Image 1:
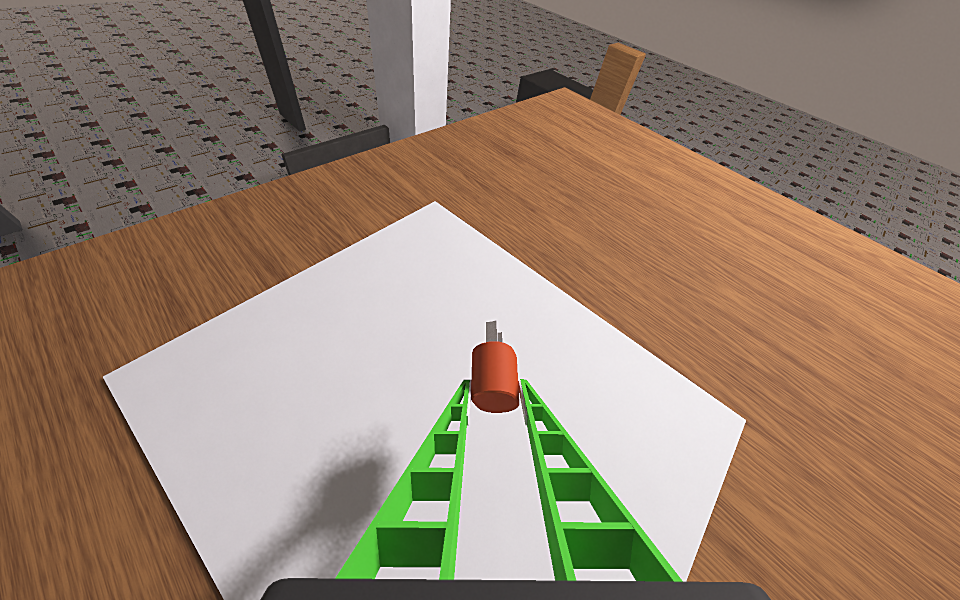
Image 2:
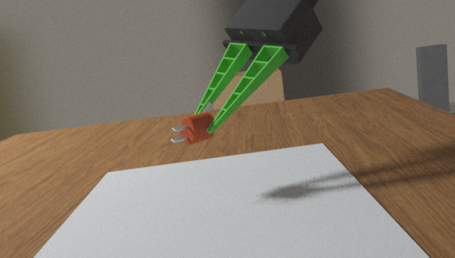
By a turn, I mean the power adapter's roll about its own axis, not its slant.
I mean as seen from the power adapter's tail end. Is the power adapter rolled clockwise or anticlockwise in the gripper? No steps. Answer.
anticlockwise

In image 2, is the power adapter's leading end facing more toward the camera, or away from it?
toward

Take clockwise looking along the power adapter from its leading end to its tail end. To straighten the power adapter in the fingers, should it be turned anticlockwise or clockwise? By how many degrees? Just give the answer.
anticlockwise, 16°

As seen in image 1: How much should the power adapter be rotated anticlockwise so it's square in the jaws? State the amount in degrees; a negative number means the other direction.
-16
